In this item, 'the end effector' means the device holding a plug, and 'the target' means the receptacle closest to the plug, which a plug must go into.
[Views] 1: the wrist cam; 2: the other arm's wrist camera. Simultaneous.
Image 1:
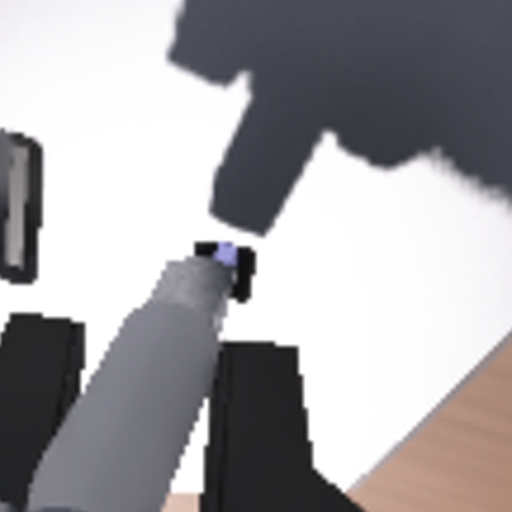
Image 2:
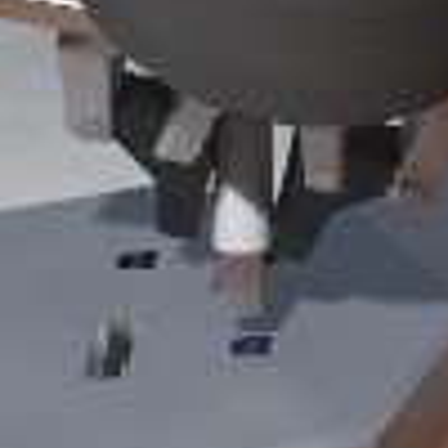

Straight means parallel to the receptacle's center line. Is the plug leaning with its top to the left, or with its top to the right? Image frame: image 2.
Top to the right
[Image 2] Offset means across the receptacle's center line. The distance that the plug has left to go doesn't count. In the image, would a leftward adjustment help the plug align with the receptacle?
No
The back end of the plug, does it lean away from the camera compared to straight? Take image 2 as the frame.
Yes
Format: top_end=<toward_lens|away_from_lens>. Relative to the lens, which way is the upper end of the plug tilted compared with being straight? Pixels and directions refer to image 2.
top_end=away_from_lens
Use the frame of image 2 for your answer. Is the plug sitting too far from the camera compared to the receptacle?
Yes
